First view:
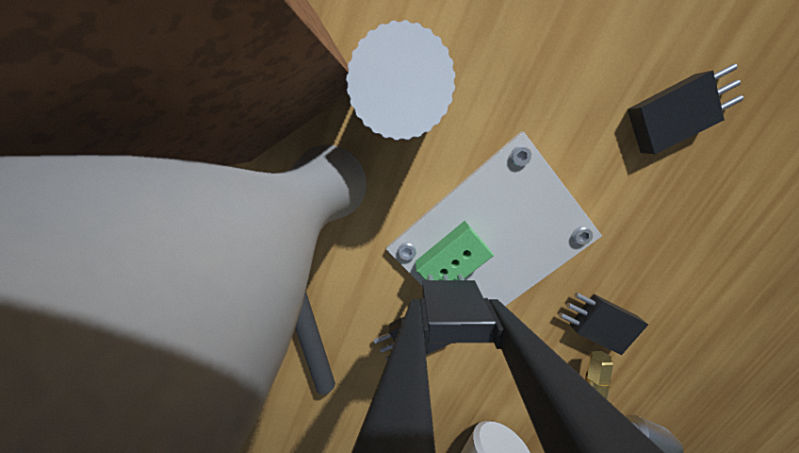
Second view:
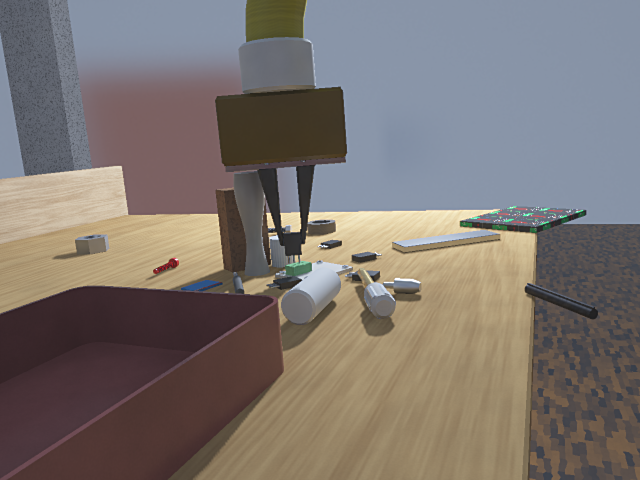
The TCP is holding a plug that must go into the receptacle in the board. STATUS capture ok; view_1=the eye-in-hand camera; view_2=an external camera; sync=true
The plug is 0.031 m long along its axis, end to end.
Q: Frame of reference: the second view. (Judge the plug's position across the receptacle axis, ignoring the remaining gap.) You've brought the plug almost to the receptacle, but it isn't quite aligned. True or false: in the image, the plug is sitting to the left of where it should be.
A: True

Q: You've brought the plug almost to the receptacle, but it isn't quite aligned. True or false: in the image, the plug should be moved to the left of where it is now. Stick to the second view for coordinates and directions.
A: False

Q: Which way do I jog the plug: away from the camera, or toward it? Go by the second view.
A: away
